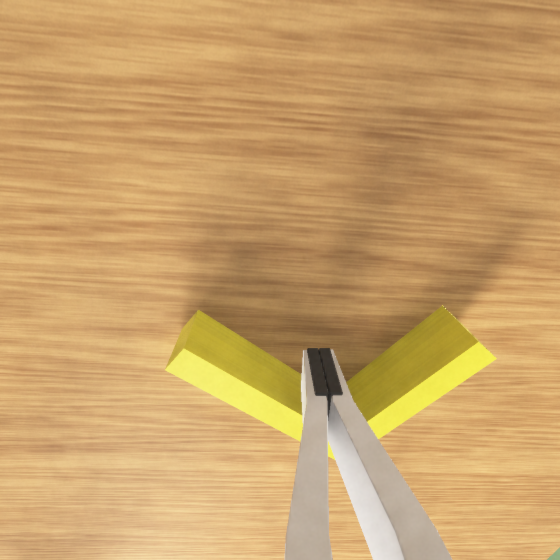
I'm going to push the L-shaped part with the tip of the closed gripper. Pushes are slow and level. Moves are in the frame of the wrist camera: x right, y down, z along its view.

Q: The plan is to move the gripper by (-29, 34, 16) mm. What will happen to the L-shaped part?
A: It slides, and turns counterclockwise by about 20° (seen from above).

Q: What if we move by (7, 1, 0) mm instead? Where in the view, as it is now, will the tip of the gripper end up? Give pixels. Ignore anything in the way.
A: (331, 370)

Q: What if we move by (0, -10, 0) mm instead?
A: (316, 347)
